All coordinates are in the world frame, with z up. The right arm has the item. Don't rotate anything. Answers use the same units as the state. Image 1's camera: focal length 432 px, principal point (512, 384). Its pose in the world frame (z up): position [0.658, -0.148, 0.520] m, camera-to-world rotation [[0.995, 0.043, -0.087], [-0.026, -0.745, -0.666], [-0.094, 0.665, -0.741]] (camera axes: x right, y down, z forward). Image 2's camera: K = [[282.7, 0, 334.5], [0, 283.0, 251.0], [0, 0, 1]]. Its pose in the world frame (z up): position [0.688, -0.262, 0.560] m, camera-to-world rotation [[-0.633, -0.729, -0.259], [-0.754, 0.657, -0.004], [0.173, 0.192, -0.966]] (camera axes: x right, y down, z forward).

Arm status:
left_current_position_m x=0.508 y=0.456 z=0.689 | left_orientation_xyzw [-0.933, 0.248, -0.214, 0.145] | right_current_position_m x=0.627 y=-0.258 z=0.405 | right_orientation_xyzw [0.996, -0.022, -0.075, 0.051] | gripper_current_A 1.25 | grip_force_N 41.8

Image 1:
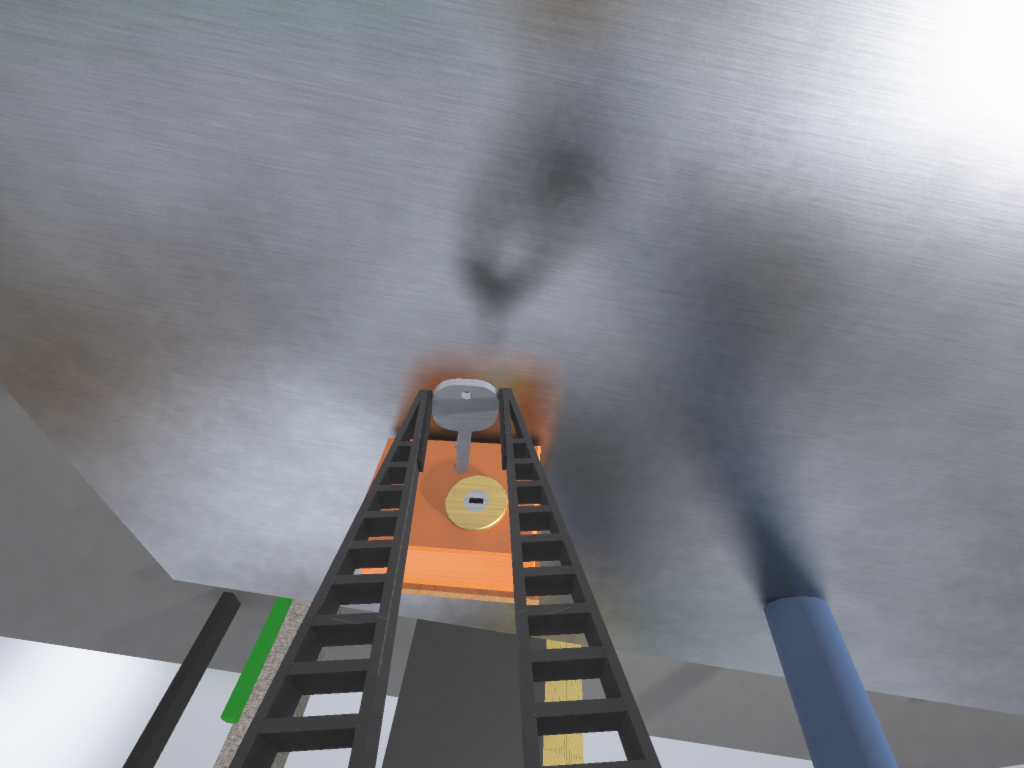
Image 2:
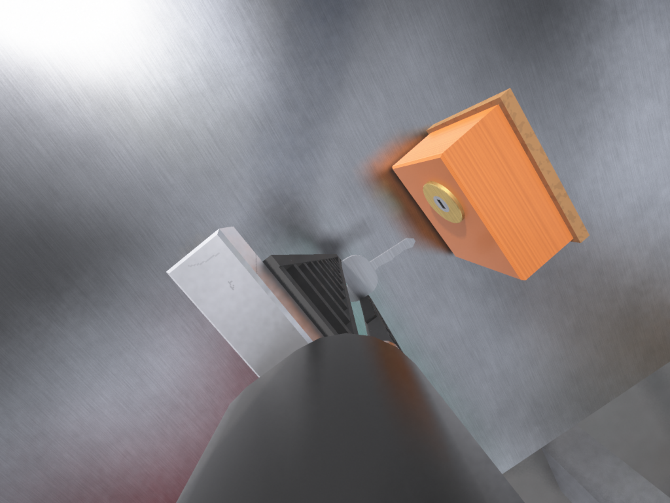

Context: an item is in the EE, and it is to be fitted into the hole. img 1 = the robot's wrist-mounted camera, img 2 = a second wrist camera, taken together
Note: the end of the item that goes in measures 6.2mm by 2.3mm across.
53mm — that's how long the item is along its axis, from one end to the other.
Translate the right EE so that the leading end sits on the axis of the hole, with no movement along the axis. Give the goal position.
x=0.631 y=-0.258 z=0.402

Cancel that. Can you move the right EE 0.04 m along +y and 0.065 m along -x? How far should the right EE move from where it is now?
x=-0.065 y=0.040 z=0.000
